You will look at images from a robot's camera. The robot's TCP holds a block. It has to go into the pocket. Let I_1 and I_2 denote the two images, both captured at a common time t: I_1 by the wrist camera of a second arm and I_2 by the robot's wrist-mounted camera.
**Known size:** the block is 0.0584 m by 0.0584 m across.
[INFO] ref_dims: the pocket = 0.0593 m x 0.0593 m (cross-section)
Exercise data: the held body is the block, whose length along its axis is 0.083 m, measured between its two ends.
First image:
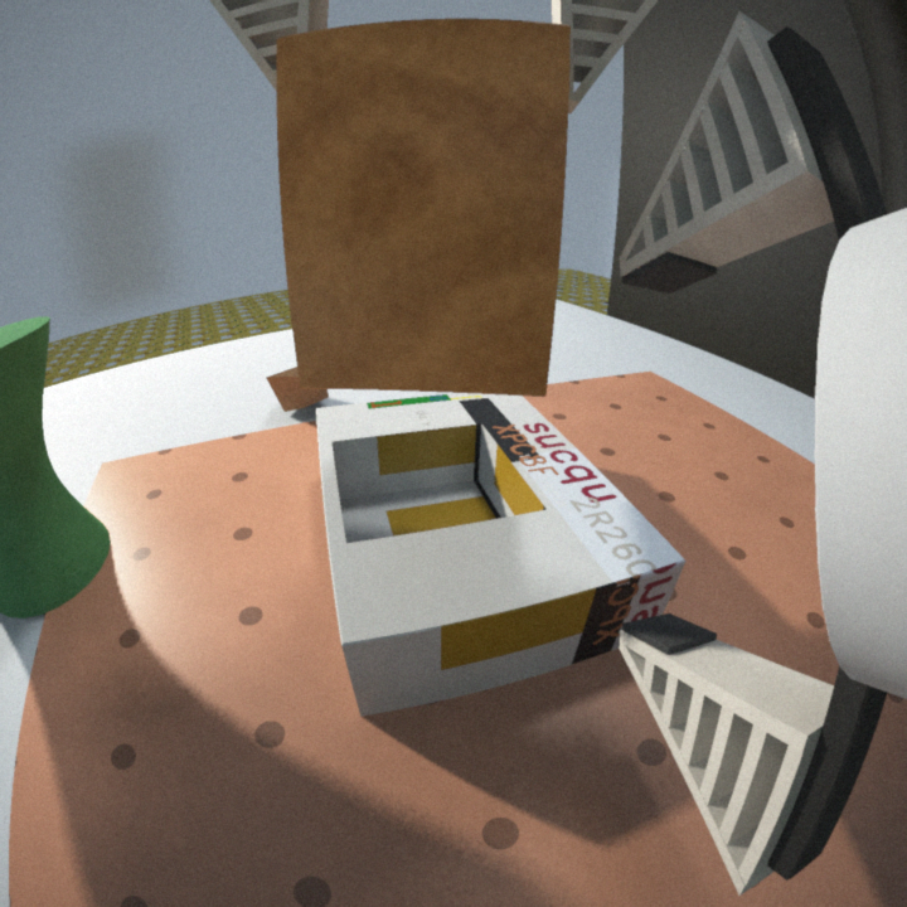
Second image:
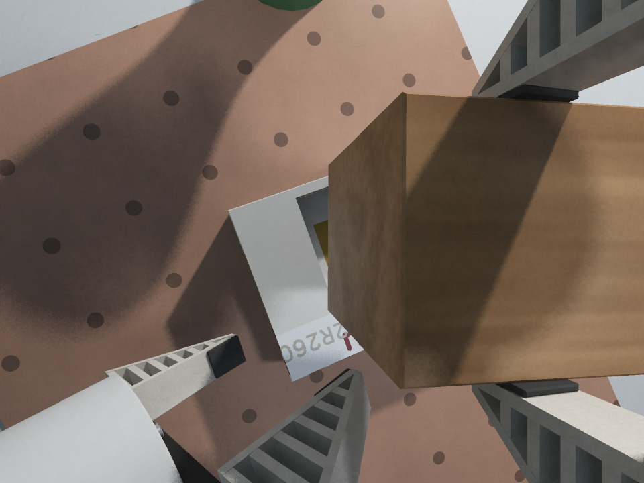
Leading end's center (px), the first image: [432, 349]
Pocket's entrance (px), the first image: [426, 472]
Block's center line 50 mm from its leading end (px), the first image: [432, 171]
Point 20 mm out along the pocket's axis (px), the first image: [426, 417]
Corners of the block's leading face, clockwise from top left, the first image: [358, 319], [527, 323], [545, 398], [300, 389]
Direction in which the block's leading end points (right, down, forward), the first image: [-0.01, 0.84, 0.54]
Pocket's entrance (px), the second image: [367, 232]
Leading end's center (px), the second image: [396, 237]
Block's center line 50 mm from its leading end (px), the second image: [457, 239]
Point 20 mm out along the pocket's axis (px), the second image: [380, 232]
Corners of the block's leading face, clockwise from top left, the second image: [328, 165], [462, 169], [461, 305], [327, 309]
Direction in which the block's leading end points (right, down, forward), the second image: [-0.15, -0.02, 0.99]
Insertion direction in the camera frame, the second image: [-0.21, -0.02, 0.98]
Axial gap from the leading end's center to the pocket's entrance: 43 mm
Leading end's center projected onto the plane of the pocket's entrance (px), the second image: [364, 236]
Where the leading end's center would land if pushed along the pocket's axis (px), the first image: [432, 475]
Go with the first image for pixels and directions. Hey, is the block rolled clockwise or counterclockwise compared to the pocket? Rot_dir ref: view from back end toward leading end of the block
Clockwise
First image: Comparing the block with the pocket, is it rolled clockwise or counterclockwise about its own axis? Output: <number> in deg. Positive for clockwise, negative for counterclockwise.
+20
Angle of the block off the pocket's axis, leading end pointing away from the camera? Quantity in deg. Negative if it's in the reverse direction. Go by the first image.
+3
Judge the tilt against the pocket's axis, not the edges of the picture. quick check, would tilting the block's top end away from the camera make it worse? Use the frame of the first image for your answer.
no
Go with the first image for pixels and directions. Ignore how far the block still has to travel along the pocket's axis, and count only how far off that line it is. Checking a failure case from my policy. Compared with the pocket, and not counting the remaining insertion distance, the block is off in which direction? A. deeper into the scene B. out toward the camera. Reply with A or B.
B
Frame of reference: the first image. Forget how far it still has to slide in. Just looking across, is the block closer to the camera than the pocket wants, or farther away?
closer
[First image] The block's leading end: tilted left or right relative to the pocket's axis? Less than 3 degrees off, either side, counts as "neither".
neither
